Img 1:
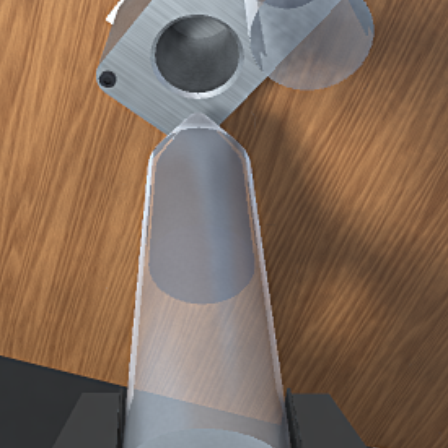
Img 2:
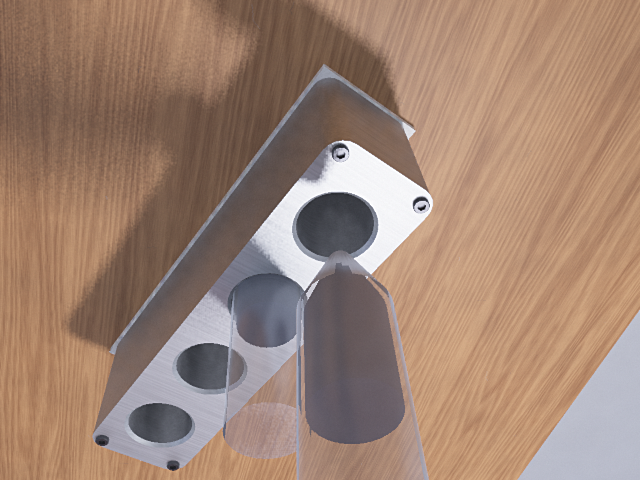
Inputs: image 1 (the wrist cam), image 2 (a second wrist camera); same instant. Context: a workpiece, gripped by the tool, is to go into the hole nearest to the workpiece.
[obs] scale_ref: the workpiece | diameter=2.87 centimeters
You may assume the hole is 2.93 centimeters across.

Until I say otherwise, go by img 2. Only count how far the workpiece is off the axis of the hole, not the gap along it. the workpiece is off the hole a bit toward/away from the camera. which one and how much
toward, 8.3 mm
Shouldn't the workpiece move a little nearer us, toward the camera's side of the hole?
No
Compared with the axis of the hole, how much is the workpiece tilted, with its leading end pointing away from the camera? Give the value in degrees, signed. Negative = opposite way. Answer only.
1
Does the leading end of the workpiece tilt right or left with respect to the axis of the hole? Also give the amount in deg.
Right, 2 deg
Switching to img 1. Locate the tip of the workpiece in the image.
(197, 122)
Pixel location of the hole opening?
(196, 57)
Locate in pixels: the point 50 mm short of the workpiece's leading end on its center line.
(200, 229)
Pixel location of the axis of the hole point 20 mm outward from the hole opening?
(195, 84)
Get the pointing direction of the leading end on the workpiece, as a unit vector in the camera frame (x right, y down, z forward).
[0.05, -0.47, 0.88]
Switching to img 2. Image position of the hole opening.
(335, 228)
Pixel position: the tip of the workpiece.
(339, 259)
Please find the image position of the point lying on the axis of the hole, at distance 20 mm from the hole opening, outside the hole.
(340, 261)
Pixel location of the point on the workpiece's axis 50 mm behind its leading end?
(351, 373)
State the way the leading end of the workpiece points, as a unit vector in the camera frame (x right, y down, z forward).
[-0.03, -0.57, 0.82]
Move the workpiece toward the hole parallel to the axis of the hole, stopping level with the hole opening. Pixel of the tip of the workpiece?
(332, 210)
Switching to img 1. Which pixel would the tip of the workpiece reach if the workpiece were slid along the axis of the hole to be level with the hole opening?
(199, 79)
